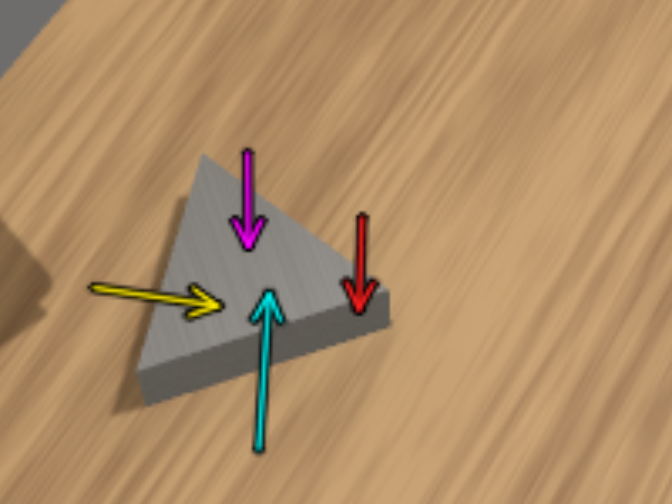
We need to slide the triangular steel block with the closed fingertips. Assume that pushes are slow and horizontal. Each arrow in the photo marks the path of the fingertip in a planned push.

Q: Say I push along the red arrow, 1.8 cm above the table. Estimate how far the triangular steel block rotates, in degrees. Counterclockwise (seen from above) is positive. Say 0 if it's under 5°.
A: -18
